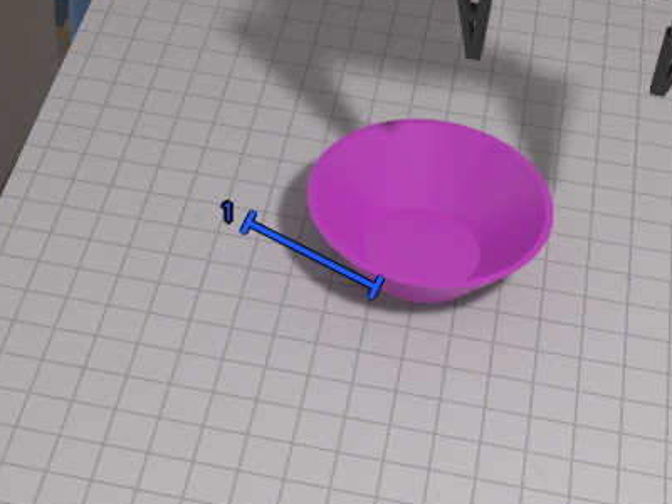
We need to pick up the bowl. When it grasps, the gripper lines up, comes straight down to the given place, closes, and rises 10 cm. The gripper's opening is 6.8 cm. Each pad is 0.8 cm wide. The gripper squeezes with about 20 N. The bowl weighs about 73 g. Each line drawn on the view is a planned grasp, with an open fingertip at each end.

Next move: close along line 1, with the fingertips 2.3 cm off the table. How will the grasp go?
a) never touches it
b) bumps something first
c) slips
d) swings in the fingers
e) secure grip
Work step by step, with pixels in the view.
Open fingertips: (248, 222) and (375, 287)
Way in: a finger hits the bowl at (378, 269).
Answer: b
